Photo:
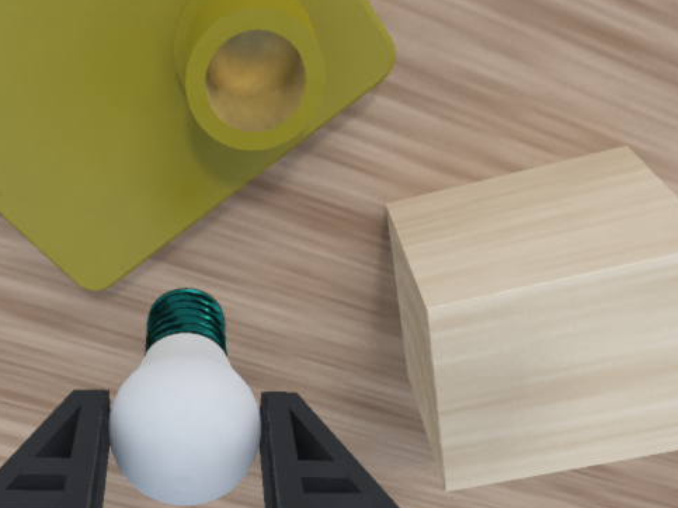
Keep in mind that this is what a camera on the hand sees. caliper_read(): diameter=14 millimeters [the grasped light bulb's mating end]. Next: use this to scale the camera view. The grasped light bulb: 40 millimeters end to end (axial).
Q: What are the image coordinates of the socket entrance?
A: [255, 83]

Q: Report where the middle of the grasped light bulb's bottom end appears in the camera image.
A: [186, 319]

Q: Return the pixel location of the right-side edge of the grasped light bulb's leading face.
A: [224, 317]

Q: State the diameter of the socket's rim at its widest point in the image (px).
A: 104 px

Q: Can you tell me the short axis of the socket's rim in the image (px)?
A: 98 px

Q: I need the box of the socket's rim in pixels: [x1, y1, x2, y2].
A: [205, 29, 305, 132]

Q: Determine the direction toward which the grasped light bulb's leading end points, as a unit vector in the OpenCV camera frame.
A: [0.00, -0.65, 0.76]

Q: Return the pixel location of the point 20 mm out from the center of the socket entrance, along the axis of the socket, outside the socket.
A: [264, 136]

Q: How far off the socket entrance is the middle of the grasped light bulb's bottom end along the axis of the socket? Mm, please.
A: 4.2 mm

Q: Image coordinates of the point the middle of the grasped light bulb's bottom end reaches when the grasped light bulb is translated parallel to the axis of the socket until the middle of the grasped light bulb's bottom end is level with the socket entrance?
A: [186, 306]

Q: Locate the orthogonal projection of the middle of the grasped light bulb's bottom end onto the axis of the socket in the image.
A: [257, 93]

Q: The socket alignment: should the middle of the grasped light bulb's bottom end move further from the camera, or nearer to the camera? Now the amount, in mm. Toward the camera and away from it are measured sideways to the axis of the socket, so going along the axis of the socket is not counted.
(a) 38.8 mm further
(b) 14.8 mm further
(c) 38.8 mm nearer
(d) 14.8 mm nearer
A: c

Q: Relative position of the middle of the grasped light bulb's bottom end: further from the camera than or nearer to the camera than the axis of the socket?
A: Further

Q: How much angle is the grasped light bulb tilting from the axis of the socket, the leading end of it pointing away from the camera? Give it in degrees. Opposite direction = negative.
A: 0

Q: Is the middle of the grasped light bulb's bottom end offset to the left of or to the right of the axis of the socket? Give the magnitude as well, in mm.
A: Left, 13.0 mm

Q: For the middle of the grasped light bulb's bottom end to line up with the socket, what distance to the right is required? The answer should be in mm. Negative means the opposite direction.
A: +13.0
